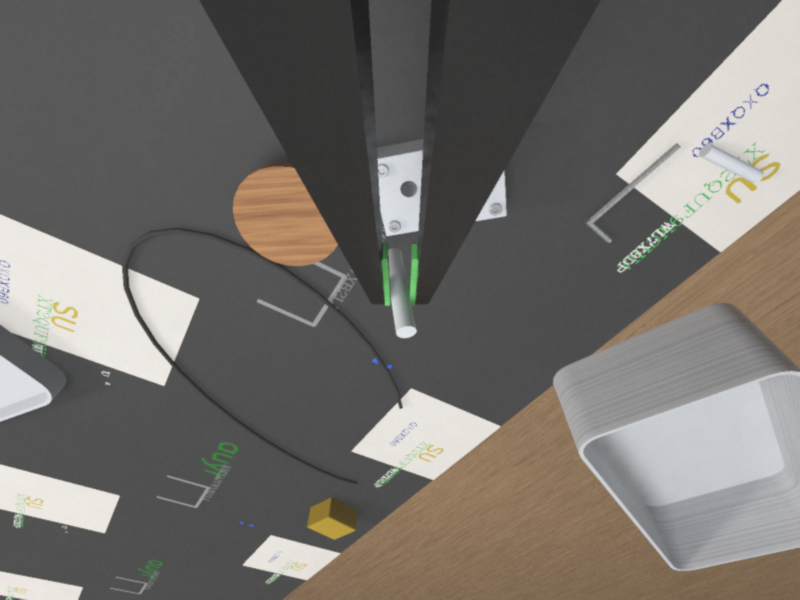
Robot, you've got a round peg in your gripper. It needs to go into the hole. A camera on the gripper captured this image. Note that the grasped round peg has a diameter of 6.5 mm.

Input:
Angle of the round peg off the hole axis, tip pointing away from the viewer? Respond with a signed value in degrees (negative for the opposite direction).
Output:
-14
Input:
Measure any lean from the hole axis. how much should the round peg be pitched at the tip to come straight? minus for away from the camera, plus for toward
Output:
-14°
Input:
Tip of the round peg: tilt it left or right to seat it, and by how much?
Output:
Right by 8°
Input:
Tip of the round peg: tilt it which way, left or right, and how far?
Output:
8° to the right
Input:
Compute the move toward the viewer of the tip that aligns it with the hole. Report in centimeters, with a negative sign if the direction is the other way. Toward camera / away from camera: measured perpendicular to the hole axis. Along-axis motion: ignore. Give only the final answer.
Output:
-0.1
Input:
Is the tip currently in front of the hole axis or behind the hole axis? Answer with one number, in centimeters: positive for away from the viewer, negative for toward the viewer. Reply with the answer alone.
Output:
-0.1
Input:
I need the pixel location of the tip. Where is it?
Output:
(393, 254)
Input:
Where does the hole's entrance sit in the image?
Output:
(408, 189)
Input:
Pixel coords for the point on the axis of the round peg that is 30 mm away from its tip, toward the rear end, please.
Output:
(404, 319)
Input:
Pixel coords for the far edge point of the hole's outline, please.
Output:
(408, 197)
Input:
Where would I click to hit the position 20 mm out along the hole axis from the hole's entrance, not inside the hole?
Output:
(409, 206)
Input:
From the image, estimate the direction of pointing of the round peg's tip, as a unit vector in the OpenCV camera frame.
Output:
[-0.13, -0.78, 0.61]
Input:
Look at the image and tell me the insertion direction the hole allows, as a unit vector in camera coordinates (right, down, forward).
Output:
[0.01, -0.61, 0.80]
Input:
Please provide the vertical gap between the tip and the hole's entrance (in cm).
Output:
6.4 cm
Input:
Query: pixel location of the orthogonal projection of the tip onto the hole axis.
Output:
(409, 256)
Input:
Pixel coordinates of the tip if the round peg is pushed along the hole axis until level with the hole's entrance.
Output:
(396, 187)
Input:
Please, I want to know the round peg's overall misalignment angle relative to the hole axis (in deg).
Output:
17°
